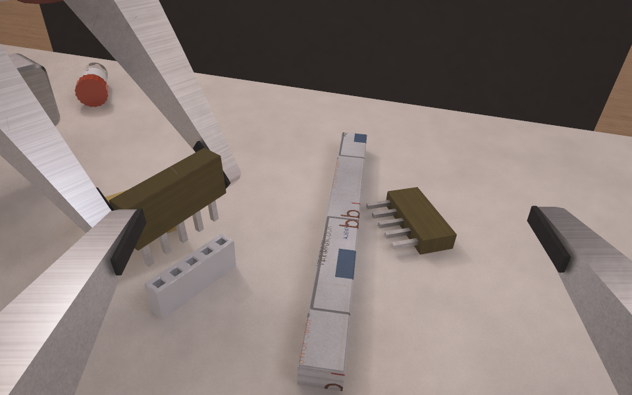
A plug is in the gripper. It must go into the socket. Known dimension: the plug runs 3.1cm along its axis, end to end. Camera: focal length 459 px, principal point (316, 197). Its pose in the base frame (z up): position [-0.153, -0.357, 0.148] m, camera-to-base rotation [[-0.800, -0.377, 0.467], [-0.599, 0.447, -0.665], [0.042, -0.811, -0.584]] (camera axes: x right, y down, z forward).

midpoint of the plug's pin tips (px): (183, 240)
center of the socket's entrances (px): (191, 260)
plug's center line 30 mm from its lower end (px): (168, 178)
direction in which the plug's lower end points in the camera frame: [0.00, 0.78, 0.63]
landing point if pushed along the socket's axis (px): (187, 261)

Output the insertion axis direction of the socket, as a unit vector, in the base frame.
[0.00, 0.00, -1.00]

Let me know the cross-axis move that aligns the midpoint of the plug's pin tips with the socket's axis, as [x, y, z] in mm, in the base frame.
[-1.0, -1.3, 0.0]

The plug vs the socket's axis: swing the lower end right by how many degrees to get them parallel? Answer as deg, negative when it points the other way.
-3

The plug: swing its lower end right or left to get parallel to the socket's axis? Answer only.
left

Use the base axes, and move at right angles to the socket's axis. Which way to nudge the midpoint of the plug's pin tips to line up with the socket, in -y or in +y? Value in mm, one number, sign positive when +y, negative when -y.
-1.3

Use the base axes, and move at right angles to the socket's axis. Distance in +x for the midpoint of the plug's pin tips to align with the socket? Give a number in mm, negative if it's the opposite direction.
-1.0

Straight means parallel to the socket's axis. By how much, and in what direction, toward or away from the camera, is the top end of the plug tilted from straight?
2° toward the camera

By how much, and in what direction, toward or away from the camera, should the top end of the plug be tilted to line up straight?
2° away from the camera

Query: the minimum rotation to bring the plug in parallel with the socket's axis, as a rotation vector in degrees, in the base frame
[4, 0, 0]
